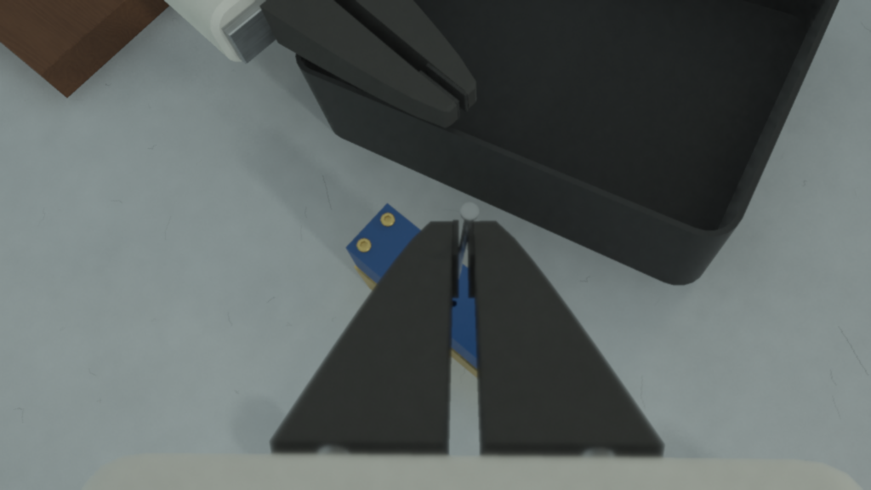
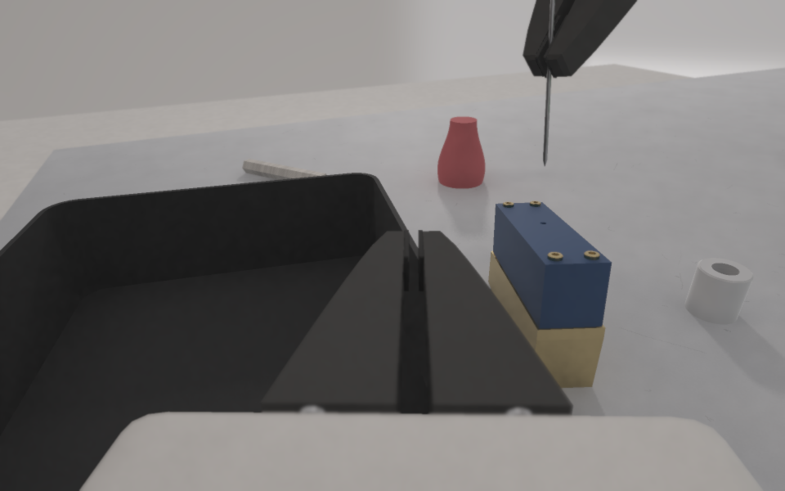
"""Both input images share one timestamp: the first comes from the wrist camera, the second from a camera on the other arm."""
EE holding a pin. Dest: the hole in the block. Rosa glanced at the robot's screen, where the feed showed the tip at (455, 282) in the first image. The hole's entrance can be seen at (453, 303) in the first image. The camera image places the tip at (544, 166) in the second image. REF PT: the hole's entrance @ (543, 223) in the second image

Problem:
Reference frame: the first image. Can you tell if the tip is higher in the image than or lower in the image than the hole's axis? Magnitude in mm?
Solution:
1.3 mm higher
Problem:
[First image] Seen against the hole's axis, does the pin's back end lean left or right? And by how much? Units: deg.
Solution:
3.4 deg right
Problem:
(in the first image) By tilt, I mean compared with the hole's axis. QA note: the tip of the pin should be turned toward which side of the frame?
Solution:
Right
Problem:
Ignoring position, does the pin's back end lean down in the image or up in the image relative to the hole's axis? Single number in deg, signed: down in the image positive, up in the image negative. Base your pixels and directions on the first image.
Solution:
1.3
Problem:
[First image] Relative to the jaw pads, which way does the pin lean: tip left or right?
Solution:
Left
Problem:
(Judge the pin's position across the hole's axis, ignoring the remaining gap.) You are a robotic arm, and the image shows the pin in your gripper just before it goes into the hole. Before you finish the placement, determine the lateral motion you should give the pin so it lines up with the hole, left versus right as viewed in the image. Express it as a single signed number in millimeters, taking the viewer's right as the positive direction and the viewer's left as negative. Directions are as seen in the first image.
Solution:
-1.1 mm
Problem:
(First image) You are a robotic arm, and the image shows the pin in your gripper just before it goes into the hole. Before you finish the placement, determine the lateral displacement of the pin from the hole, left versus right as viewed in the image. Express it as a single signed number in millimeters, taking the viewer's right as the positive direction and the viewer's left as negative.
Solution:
+1.1 mm
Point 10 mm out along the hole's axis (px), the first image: (453, 297)
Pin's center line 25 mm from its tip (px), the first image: (459, 264)
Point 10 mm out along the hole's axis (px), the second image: (545, 202)
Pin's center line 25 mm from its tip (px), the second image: (547, 109)
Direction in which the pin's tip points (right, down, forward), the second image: [0.05, 0.95, 0.30]
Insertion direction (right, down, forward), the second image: [0.02, 0.93, 0.36]
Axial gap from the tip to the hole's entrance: 26.9 mm
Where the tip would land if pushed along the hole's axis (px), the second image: (539, 223)
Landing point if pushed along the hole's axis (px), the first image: (456, 300)
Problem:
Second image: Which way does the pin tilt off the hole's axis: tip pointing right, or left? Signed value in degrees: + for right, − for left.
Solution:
2.3
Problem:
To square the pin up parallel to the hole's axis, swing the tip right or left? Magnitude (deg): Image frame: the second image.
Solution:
2.3 deg left
